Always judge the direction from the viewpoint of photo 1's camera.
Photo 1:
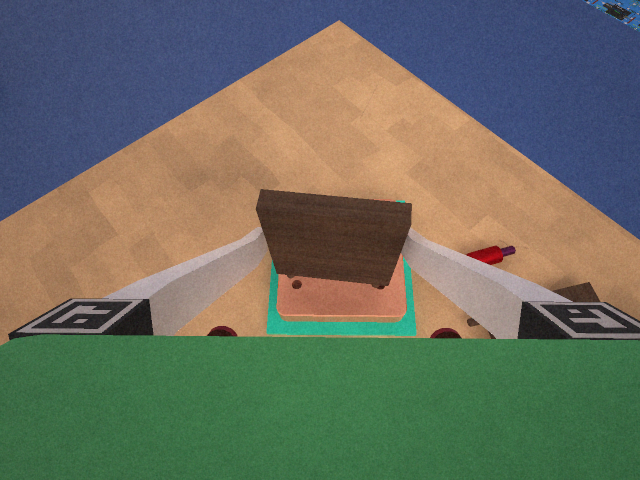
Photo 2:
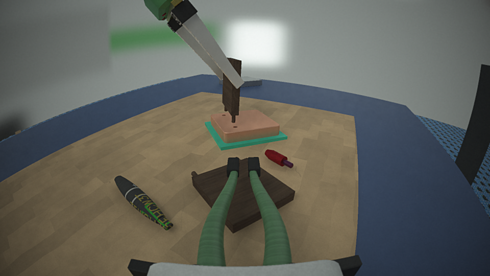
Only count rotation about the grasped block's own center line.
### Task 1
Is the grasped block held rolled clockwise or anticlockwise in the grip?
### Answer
clockwise
